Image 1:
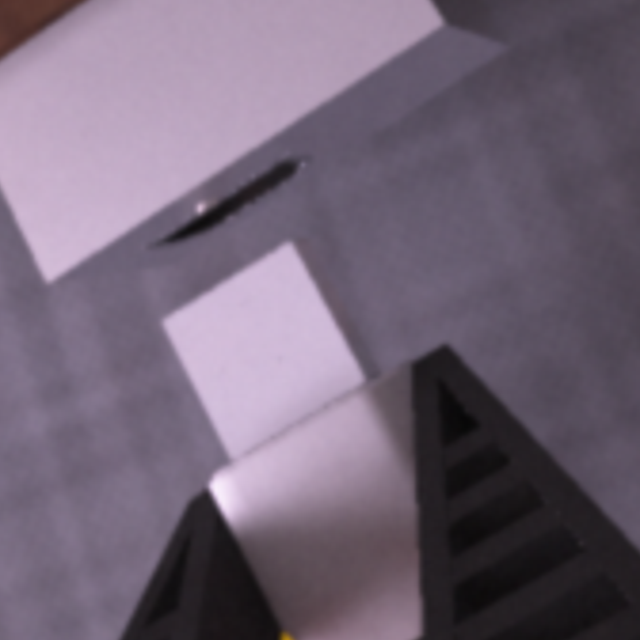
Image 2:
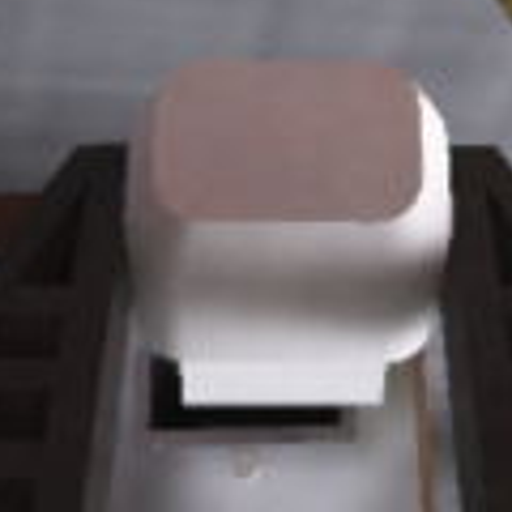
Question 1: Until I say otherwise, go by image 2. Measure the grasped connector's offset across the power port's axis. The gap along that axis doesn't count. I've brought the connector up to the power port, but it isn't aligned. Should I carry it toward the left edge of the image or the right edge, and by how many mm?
The left edge, 3.1 mm
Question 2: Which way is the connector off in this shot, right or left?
It's off to the right.
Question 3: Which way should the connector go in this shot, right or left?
It should go left.
